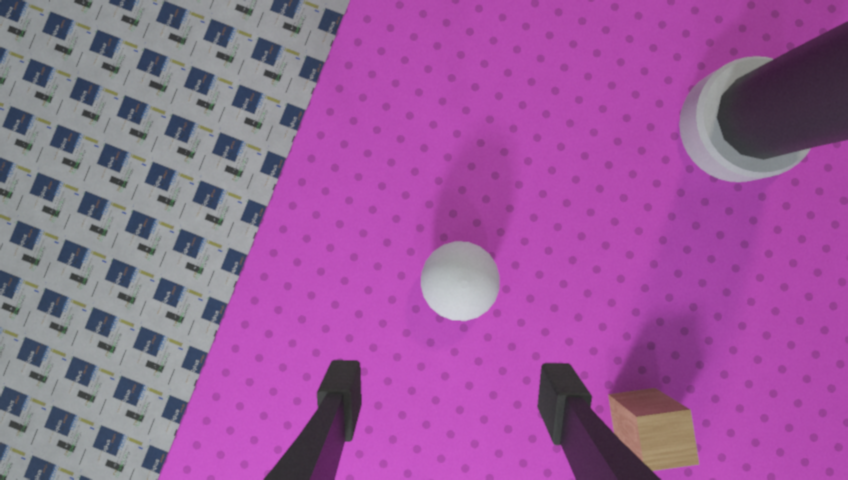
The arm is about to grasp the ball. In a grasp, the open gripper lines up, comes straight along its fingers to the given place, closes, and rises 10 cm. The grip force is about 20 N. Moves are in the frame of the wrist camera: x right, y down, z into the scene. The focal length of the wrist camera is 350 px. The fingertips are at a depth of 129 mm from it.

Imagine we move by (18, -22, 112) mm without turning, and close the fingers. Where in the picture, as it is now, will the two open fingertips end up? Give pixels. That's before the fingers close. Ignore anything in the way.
(416, 285) and (511, 286)

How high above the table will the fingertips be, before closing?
33 mm

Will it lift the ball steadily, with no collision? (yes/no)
yes

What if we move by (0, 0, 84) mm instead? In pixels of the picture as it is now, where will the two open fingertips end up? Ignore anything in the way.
(386, 326) and (493, 328)

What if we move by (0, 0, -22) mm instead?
(348, 413) and (562, 416)
